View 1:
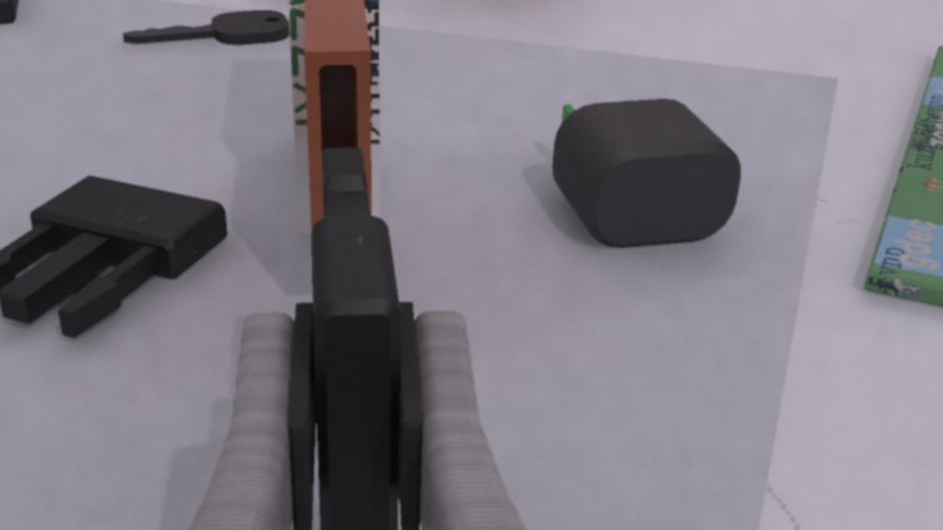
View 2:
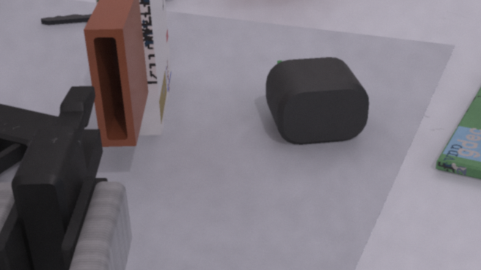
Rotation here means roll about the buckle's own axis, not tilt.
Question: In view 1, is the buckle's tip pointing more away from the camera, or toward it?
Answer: Away
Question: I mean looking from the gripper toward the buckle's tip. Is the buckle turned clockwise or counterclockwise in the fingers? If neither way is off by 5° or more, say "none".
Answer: none
